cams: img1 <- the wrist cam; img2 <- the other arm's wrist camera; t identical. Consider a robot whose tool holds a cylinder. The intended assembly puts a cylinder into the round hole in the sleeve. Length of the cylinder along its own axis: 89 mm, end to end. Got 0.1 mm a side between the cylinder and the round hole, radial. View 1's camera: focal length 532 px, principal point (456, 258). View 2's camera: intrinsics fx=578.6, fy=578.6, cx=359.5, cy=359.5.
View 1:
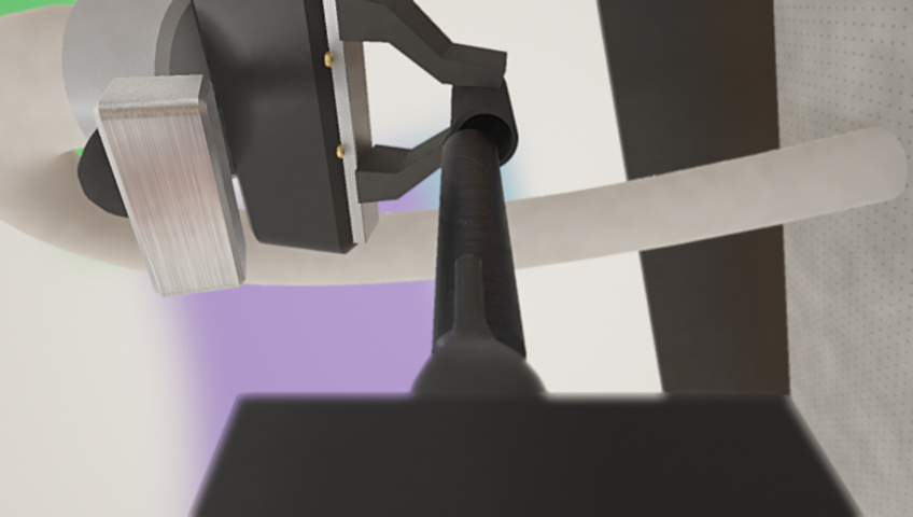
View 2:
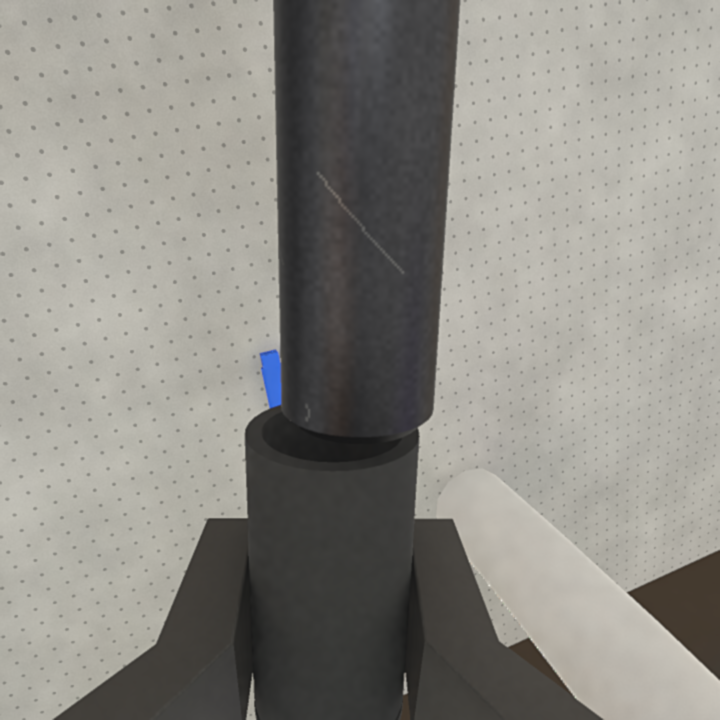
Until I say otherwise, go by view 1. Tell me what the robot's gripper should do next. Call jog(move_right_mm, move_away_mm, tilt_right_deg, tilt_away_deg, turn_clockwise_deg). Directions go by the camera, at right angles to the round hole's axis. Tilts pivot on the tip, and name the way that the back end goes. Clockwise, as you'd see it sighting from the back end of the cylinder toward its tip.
jog(5.0, -2.4, 0, 0, 0)
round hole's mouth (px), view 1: (484, 140)
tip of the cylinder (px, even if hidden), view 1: (469, 153)
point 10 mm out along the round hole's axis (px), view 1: (485, 154)
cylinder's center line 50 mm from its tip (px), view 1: (473, 242)
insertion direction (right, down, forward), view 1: [0.00, -0.60, 0.80]
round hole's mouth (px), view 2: (332, 429)
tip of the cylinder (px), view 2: (357, 416)
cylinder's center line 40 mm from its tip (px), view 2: (365, 39)
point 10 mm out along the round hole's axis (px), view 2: (333, 354)
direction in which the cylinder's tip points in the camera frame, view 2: [-0.02, 0.95, 0.30]
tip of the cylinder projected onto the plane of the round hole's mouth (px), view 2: (356, 445)
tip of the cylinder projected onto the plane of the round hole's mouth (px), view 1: (469, 148)
